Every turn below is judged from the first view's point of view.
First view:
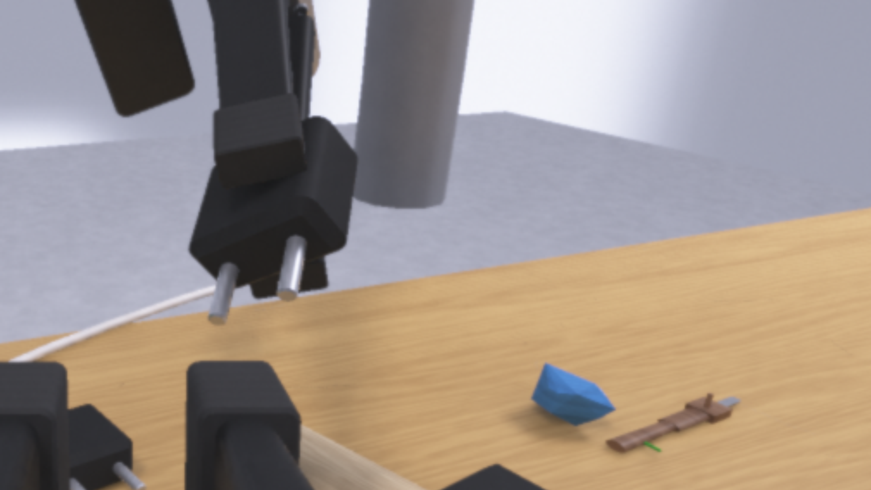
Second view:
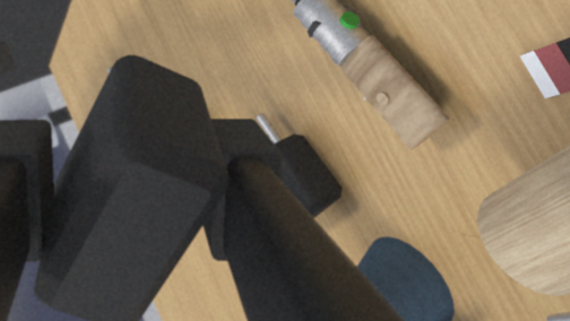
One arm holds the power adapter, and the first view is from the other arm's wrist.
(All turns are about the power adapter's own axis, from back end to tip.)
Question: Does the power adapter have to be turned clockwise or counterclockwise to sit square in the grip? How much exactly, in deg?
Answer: 25° clockwise
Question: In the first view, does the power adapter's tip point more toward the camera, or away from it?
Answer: toward
